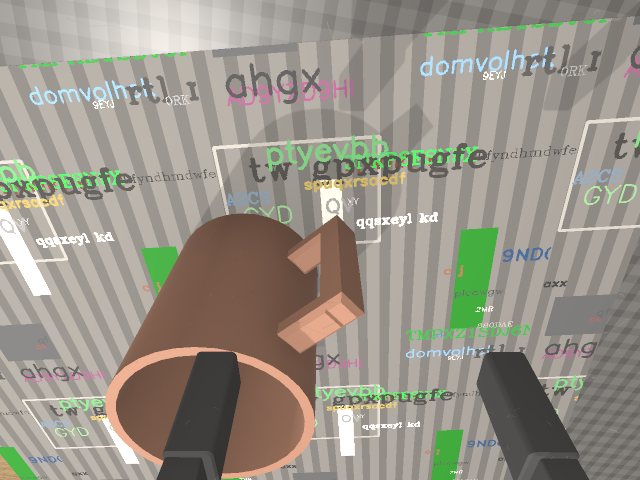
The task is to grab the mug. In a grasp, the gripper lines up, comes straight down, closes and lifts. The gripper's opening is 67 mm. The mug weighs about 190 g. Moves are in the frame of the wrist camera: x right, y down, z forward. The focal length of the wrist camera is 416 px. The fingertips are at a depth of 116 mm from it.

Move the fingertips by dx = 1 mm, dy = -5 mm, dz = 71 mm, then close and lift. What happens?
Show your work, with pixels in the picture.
Open fingertips: [272, 307] and [421, 307]
Their height above the table: 31 mm
Way in: clear.
The fingers overlap it by 55 mm from their tips.
Width at the pads: 4 mm
Once gripped, the pads press on it head-on.
Weight: about 190 g
Center of mass: [246, 316], 29 mm horizontally from the middle of where it's gripped
The pads can hold that.
Answer: It's held firmly, and lifts cleanly.
